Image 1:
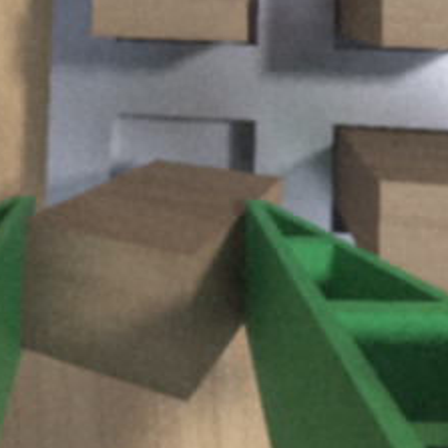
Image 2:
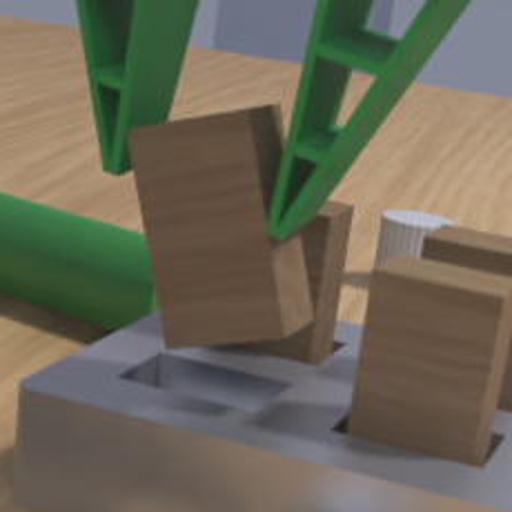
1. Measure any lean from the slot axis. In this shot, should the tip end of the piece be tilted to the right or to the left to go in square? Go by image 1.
It should be tilted to the left.

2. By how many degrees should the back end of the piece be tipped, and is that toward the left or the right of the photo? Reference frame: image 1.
18°, toward the right.

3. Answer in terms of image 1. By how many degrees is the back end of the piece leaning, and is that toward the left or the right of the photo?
18°, toward the left.

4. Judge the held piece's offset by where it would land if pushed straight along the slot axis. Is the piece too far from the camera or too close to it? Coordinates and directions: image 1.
Too far from the camera, by 2 mm.

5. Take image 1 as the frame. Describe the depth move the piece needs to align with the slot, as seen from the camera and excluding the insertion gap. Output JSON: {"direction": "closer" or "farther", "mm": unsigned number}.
{"direction": "closer", "mm": 2}

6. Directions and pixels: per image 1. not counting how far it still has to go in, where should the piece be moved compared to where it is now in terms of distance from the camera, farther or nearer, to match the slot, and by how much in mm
nearer, 2 mm

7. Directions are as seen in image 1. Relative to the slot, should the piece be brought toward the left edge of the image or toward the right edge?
It should be brought toward the left edge.

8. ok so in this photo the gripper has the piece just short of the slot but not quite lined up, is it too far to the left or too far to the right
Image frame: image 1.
too far to the right
